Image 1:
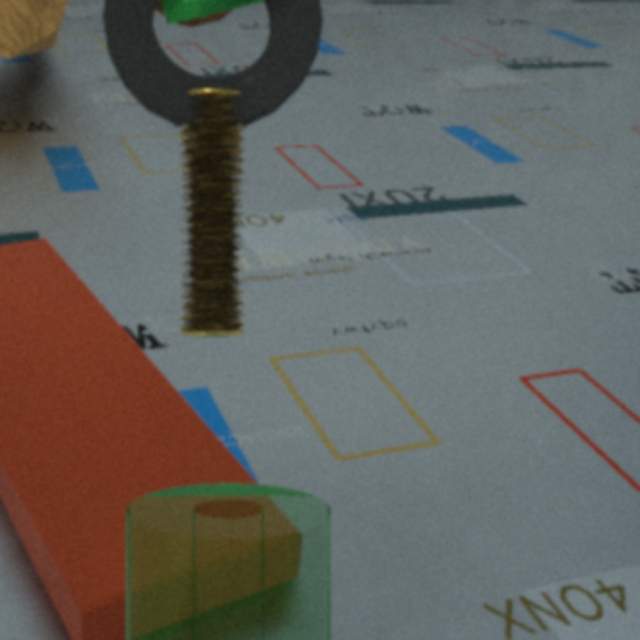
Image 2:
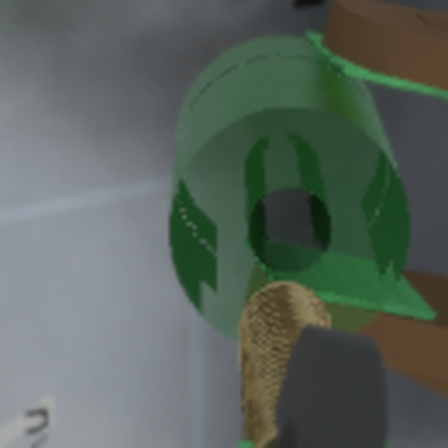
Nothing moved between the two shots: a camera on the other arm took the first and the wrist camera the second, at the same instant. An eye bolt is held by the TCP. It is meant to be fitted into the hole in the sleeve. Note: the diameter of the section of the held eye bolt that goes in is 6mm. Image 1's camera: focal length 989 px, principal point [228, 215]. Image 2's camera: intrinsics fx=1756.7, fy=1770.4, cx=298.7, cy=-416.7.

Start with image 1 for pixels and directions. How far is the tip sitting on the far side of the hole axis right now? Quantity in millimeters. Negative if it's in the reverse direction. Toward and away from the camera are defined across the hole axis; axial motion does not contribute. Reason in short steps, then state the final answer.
Image 1: tip at [212, 333], hole at [228, 508]
Image 2: tip at [284, 325], hole at [290, 229]
Let g be the gap along the axis, d the offset away from image 1's camera, and s the offset to the right in image 1
s ≈ -1.4 mm
In image 1 it looks 14.8 mm out along the axis: 0.97 g + 0.26 d = 14.8
In image 2 it looks -1.1 mm across the axis (right is positive): -0.91 d + 0.41 s = -1.1
Solving: g = 15.1 mm, d = 0.6 mm
Final answer: 0.6
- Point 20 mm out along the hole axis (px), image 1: [228, 279]
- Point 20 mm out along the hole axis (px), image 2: [303, 335]
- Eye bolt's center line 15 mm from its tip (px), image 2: [295, 427]
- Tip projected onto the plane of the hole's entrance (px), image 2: [276, 246]
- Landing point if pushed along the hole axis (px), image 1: [212, 506]
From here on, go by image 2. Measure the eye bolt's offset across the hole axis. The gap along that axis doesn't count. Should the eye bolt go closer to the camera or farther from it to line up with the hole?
Closer
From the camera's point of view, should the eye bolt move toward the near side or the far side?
Toward the near side.
